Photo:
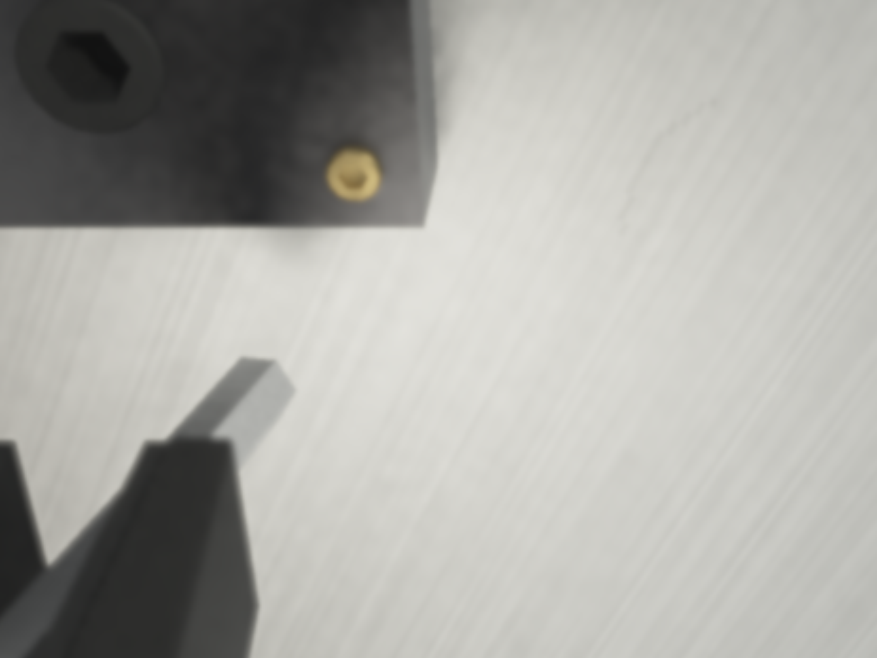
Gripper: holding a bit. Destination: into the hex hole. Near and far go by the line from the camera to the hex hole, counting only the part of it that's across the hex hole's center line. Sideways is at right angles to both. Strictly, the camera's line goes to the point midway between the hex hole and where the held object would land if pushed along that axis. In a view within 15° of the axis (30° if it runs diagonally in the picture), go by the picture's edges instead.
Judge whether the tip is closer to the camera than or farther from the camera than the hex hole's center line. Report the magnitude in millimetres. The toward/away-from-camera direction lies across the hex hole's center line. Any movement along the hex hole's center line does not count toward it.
Farther, 17.6 mm

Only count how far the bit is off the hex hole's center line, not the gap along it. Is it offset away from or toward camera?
Away
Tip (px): (263, 384)
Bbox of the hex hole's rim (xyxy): [46, 31, 129, 102]
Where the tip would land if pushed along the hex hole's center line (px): (268, 371)

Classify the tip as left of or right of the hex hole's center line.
Right
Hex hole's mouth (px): (88, 67)
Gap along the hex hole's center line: 2.0 mm
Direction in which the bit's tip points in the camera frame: [0.18, -0.36, 0.91]

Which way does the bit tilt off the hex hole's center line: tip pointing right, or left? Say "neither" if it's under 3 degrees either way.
Right

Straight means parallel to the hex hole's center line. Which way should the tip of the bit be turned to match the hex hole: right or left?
Left
